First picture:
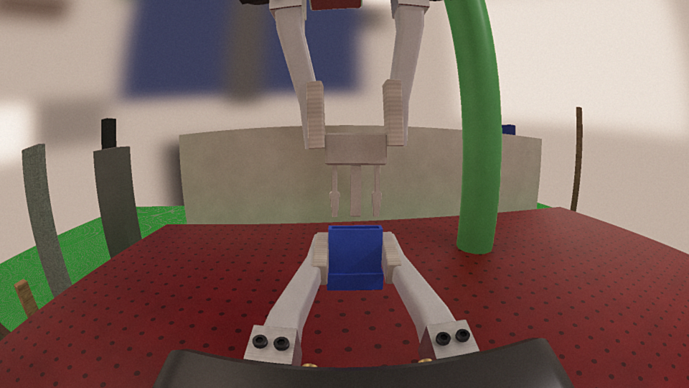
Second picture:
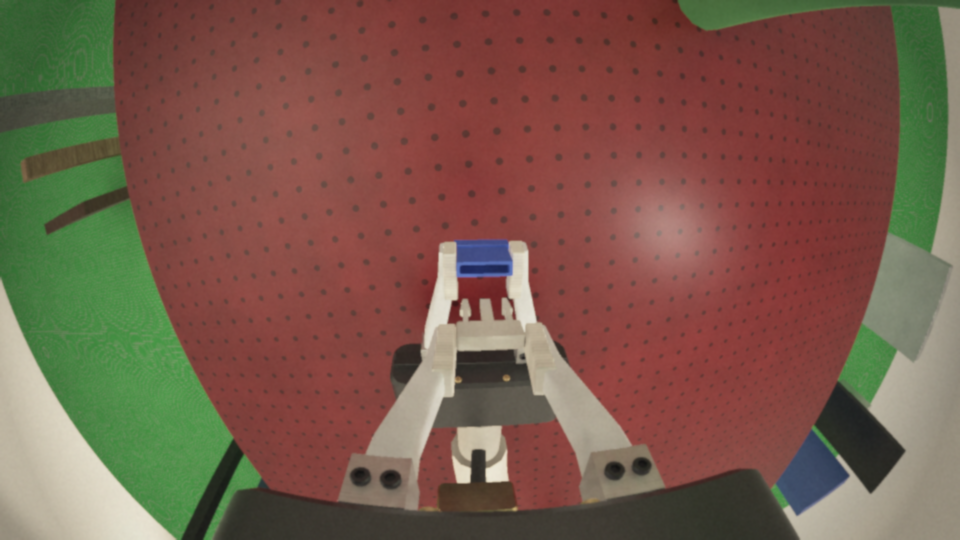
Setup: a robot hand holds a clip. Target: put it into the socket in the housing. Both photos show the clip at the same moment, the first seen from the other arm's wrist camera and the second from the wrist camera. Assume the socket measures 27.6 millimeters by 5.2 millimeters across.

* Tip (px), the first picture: (355, 215)
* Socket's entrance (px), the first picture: (355, 227)
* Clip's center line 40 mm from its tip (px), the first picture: (355, 136)
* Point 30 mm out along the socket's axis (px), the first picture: (355, 175)
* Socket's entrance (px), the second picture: (484, 269)
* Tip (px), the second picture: (484, 301)
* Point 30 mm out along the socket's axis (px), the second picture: (489, 291)
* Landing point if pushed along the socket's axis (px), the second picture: (483, 293)
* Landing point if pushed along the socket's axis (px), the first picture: (355, 235)
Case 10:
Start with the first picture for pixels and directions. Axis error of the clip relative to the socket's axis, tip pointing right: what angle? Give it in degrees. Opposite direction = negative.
0
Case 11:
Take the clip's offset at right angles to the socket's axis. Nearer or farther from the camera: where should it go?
farther
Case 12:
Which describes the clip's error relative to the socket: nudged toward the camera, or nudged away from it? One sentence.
It's nudged toward the camera.
